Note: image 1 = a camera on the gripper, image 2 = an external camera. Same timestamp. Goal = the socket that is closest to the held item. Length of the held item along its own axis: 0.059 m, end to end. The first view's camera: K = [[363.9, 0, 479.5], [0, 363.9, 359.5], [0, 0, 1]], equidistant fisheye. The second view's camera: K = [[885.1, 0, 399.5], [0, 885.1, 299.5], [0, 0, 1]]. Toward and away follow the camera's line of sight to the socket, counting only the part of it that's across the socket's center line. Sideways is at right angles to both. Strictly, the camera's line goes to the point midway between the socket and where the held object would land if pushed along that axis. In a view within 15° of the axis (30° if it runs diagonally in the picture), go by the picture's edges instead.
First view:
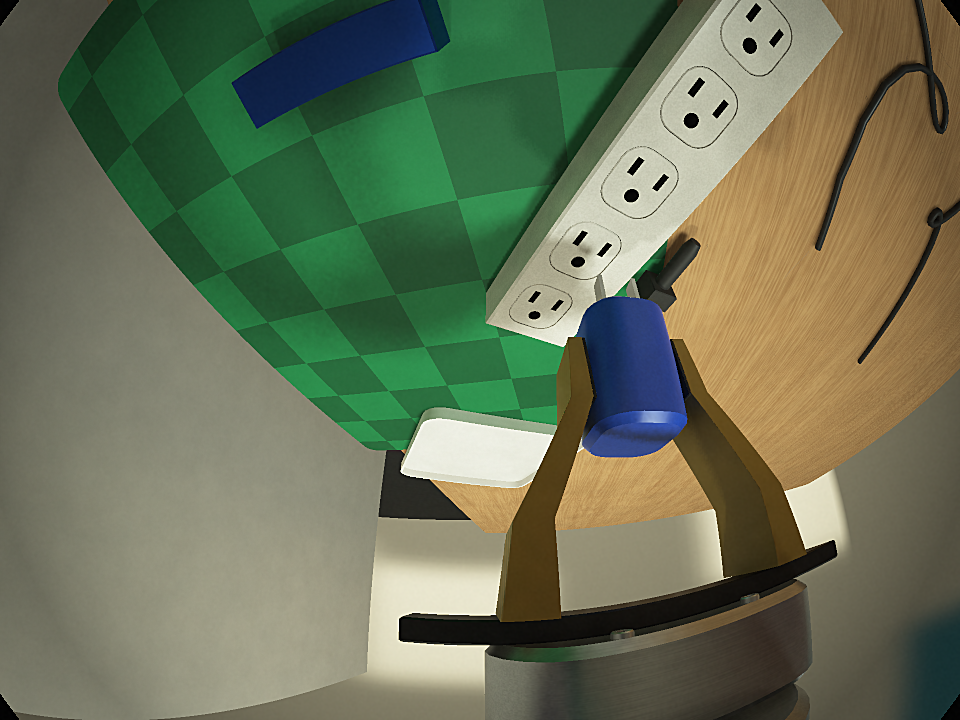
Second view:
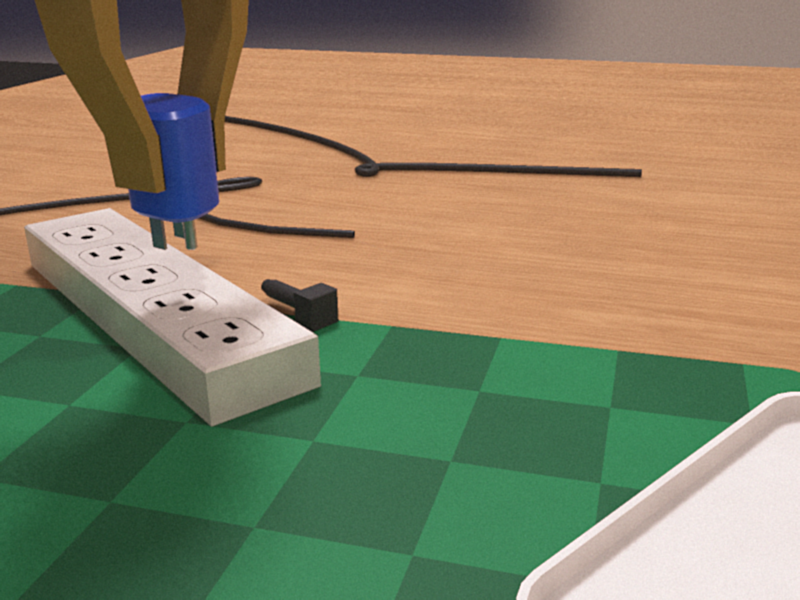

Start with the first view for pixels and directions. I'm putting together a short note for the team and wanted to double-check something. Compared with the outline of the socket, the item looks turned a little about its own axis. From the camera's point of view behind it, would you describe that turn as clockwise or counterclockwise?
Counterclockwise

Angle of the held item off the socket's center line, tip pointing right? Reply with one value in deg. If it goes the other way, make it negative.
3.9

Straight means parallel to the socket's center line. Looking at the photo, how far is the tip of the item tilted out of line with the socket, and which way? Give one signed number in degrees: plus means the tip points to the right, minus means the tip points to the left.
3.9°

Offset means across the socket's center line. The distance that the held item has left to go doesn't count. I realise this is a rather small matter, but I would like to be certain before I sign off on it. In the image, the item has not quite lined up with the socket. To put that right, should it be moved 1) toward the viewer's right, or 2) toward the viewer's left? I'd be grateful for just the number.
2

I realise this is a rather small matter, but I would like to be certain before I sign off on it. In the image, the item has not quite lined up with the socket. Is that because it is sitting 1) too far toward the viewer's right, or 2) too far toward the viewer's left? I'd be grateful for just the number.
1
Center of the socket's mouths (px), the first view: (585, 252)
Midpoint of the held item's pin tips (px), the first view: (610, 291)
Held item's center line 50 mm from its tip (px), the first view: (630, 414)
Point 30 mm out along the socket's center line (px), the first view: (600, 303)
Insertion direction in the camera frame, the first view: [0.02, -0.82, 0.58]
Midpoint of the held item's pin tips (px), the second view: (180, 245)
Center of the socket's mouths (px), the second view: (180, 303)
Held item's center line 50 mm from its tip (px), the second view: (165, 125)
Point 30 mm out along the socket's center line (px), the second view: (171, 235)
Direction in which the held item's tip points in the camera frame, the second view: [0.00, 0.89, 0.46]
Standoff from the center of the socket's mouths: 24 mm
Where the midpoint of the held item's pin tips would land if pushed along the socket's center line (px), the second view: (187, 299)
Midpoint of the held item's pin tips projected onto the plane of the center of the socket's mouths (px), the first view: (597, 252)
